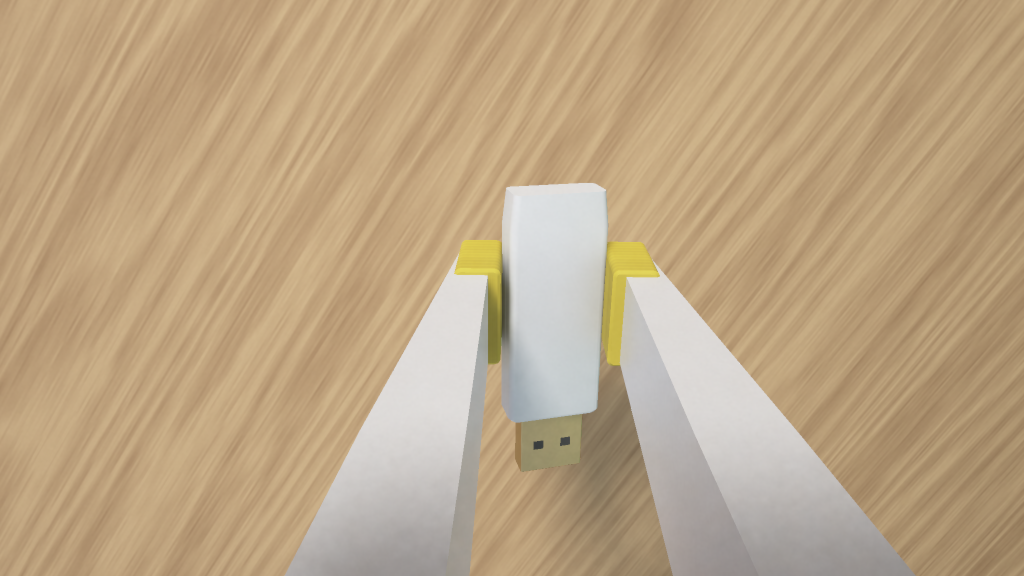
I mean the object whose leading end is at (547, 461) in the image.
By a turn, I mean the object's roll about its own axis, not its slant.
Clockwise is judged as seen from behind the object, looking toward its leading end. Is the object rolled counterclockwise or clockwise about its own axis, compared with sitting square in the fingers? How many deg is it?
15° counterclockwise
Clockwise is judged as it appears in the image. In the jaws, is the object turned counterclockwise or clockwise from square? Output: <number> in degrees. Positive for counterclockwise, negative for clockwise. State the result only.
15
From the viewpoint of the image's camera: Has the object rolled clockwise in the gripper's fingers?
No
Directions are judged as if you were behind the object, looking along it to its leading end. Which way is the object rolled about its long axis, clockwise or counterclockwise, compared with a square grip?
Counterclockwise
